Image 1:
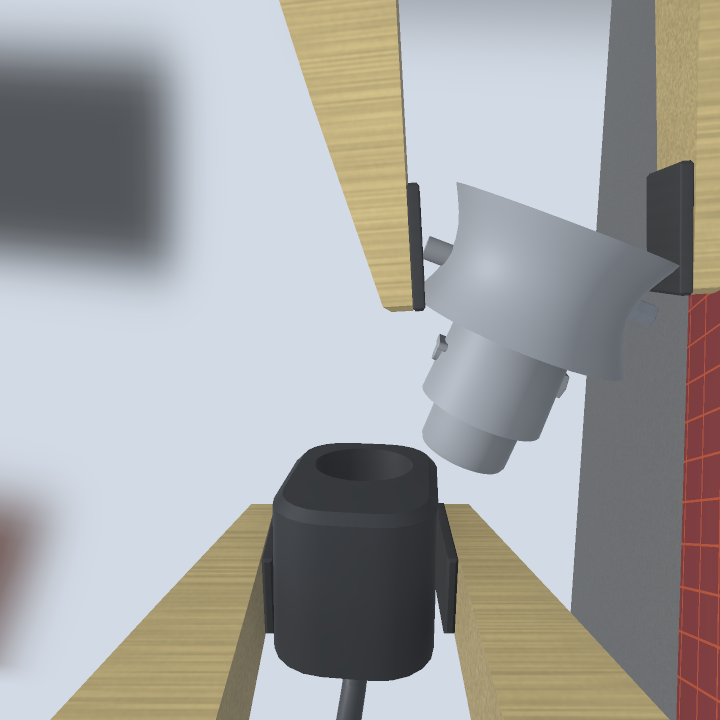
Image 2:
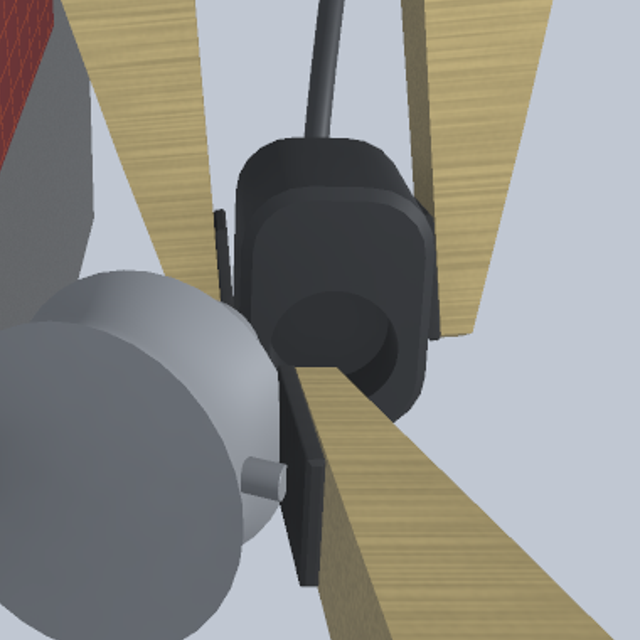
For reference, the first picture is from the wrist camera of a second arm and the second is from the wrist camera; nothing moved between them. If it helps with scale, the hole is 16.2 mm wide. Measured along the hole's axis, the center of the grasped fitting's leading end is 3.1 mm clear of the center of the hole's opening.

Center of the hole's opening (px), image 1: (363, 463)
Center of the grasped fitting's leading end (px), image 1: (461, 451)
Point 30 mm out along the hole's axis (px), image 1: (366, 280)
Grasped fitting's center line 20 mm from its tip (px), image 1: (512, 337)
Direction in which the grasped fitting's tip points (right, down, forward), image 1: [-0.34, 0.90, 0.27]
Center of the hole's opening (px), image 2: (333, 349)
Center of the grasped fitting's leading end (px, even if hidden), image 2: (209, 350)
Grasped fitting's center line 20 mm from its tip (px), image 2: (149, 413)
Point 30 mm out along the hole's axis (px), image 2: (368, 486)
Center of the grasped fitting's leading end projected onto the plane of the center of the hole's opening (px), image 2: (209, 339)
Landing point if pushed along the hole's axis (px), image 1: (461, 469)
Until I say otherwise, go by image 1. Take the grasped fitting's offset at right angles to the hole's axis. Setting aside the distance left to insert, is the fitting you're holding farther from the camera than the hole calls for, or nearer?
Nearer
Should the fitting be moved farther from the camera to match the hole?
Yes
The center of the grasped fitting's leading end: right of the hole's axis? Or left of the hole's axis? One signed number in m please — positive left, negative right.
-0.0158
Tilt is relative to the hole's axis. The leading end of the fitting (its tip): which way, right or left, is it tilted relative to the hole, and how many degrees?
Left, 20.0°
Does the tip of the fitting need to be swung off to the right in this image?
Yes.
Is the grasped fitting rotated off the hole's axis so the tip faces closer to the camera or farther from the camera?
Farther
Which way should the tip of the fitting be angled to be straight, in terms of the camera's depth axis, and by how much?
Toward the camera, 5.2°
